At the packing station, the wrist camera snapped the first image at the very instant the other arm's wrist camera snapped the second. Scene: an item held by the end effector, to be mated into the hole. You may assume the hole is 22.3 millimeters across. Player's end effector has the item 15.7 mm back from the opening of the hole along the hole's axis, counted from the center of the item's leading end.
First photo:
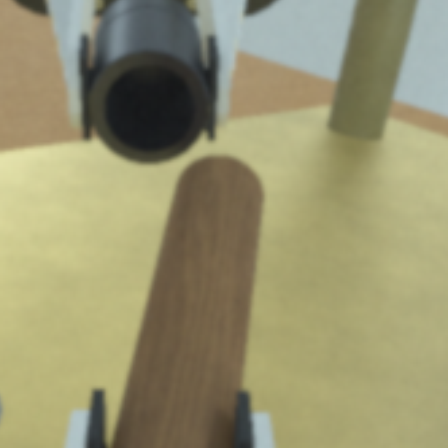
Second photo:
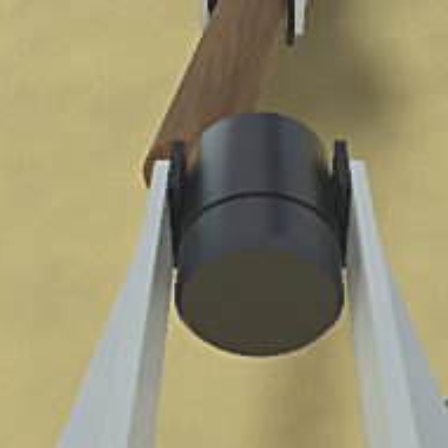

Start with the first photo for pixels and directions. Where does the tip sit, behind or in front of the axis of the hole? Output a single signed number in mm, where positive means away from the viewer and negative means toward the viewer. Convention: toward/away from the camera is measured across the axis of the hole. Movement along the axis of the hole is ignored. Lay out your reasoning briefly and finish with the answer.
The first photo: tip at (219, 196), hole at (149, 110)
The second photo: tip at (188, 178), hole at (259, 170)
Let g be the gap along the axis, d the offset away from the first photo's camera, and s the offset to the right in the first photo
s ≈ 15.1 mm
In the first photo it looks 20.0 mm out along the axis: 0.43 g + 0.9 d - 0.07 s = 20.0
In the second photo it looks -2.0 mm out along the axis: 0.6 g - 0.8 d + 0.08 s = -2.0
Solving: g = 15.8 mm, d = 15.9 mm
=> 15.9

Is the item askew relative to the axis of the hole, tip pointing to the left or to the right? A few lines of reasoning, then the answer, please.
Tip at (219, 196)
50 mm back along its center line: (196, 322)
If it were straight, that would be at (235, 323)
The difference has a component of 38.9 px to the left
At about 4.94 px/mm, that's 38.9 / 4.94 = 7.9 mm
Its rear end leans asin(7.9 / 50) = 9° that way, so its tip points to the right
=> right
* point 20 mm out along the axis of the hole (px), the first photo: (150, 149)
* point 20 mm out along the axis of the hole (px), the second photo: (259, 117)
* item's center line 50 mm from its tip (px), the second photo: (228, 71)
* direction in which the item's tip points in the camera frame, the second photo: [-0.16, 0.61, -0.78]
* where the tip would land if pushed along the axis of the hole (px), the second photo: (183, 222)
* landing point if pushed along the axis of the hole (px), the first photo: (215, 163)

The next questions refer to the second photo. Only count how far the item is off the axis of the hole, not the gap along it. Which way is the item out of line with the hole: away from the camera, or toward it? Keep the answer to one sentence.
It is out of line away from the camera.

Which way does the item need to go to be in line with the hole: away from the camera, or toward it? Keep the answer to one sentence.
It needs to go toward the camera.
